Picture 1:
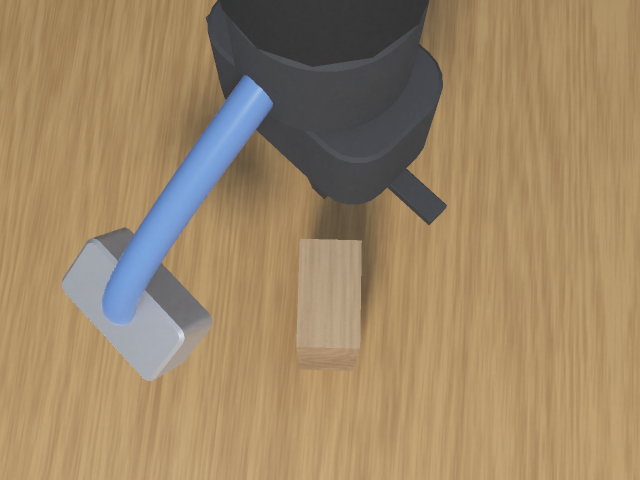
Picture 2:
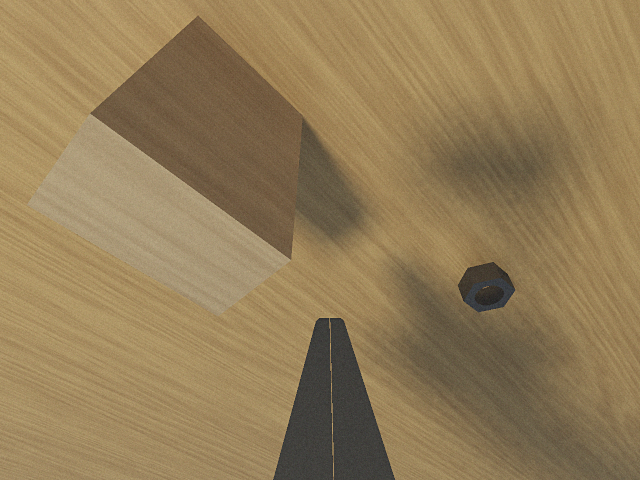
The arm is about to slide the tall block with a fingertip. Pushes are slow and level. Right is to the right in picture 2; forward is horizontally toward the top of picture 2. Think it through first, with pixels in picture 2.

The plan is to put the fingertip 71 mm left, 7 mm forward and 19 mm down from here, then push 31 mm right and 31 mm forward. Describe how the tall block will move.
Center of mass: (206, 146)
Path: (117, 263) to (193, 184)
The push is 79 mm up, and the edge of the base is 16 mm past the center of mass.
Tipping takes table friction over about 0.2, and most tables have more.
Answer: It starts to tip over.
